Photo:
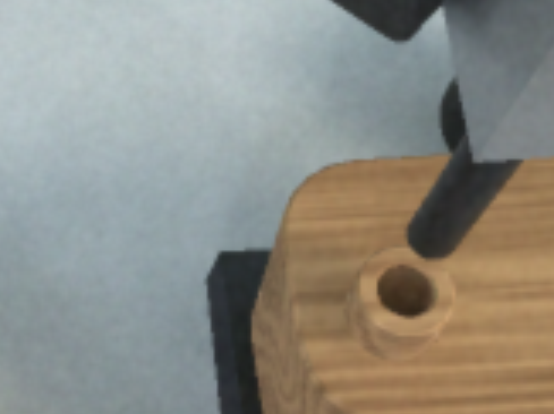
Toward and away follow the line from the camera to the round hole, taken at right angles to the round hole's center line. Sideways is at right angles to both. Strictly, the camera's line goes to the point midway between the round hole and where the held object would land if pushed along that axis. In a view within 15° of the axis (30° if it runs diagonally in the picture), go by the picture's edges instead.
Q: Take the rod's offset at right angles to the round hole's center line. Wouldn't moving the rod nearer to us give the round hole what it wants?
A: No
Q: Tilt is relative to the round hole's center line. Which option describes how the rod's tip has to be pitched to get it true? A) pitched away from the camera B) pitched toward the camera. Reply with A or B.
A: B
